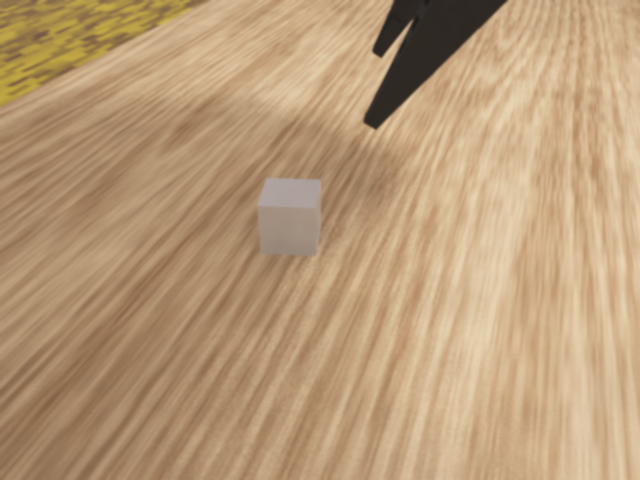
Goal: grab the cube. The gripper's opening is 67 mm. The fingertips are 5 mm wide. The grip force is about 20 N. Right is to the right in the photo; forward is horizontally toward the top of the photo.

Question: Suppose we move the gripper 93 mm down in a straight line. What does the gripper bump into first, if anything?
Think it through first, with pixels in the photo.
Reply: Path of the gripper's tip: [373, 83] to [366, 275]
Height above the table: 69 mm to -24 mm
After 68 mm, a finger hits the table at [369, 287].
Answer: The table
